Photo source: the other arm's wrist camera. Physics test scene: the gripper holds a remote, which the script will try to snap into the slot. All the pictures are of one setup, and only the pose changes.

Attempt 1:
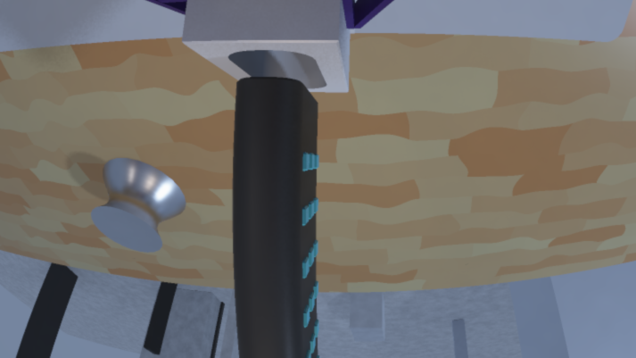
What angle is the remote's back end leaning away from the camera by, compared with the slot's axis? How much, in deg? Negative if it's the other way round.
0

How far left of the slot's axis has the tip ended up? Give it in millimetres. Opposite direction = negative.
0.0

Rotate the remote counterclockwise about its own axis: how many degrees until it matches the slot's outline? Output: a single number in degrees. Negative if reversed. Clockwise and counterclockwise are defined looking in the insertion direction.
0

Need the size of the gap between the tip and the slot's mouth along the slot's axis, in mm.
4.8 mm

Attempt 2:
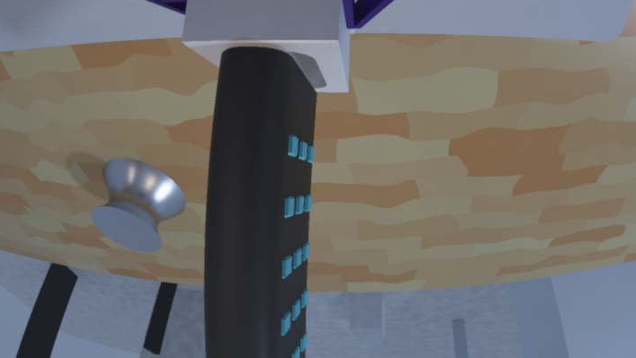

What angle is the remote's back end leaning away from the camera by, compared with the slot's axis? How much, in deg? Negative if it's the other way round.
-3

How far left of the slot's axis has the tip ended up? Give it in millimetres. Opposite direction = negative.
1.9

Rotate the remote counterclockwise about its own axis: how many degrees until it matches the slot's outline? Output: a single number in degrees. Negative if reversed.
-3

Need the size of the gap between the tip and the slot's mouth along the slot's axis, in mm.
2.2 mm

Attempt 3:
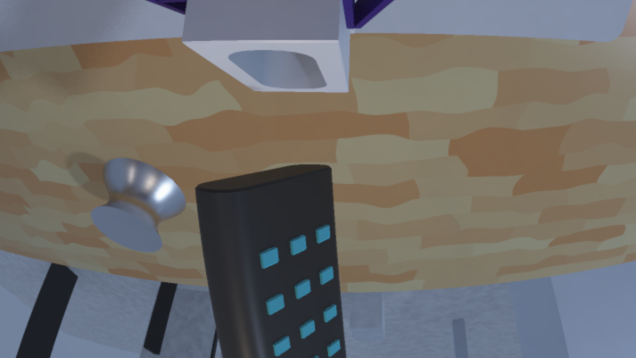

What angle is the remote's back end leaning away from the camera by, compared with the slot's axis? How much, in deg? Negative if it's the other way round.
6

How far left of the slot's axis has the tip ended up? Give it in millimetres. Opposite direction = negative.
2.8

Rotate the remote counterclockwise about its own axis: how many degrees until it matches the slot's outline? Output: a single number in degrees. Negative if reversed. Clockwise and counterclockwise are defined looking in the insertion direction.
-31

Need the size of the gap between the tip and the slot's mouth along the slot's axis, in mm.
25.6 mm

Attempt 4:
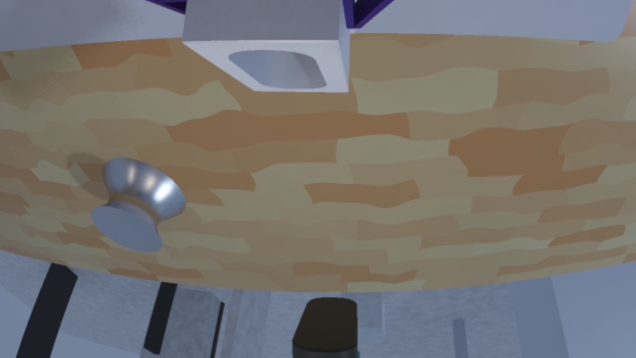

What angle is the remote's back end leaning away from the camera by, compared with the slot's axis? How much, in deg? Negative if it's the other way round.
-2

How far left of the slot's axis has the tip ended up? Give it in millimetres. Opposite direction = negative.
-12.1

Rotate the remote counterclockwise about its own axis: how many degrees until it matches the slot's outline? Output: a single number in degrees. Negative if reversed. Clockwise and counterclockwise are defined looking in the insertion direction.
1

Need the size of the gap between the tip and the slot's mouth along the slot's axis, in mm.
63.4 mm

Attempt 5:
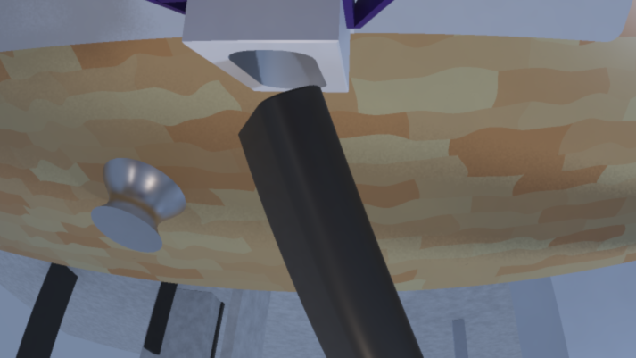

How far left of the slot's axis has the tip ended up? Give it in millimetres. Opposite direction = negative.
2.2

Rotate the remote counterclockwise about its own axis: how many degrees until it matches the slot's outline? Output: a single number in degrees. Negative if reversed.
26

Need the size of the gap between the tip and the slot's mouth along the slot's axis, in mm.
9.9 mm

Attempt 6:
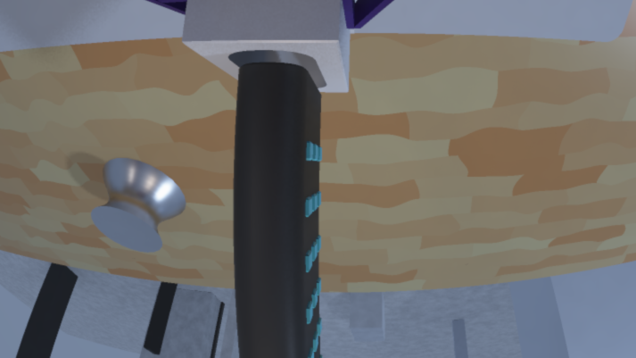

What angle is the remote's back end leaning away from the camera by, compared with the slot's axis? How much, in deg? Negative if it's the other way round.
-1

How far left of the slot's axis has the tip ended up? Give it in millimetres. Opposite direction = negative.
-0.6

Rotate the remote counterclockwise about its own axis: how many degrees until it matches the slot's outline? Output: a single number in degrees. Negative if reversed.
0

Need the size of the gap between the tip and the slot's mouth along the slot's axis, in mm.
2.7 mm
